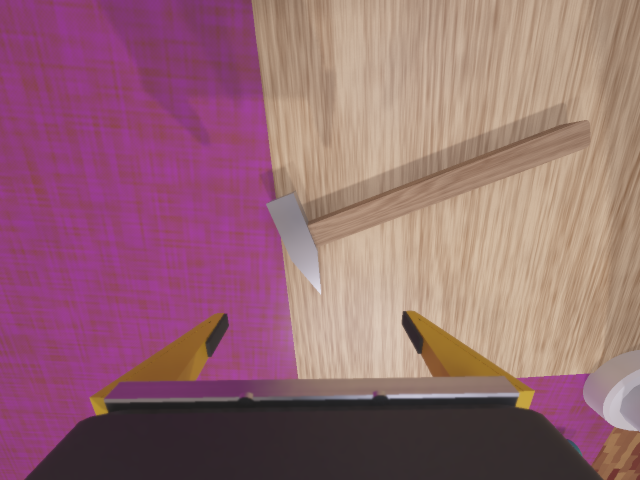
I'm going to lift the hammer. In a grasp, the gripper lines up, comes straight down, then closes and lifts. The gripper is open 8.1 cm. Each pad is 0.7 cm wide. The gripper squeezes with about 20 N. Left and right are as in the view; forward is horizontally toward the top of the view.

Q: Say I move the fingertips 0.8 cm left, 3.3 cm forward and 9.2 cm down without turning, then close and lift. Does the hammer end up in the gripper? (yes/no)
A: no
